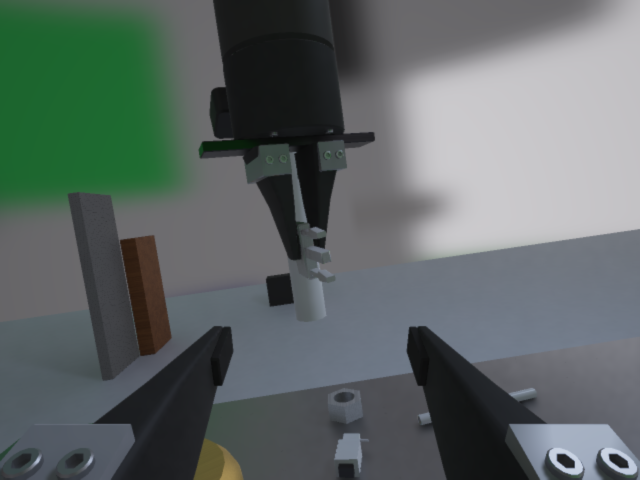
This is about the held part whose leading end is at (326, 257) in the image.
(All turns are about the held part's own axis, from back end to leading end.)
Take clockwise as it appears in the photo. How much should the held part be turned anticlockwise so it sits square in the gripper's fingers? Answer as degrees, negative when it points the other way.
-5.5

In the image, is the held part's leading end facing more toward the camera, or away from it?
Toward
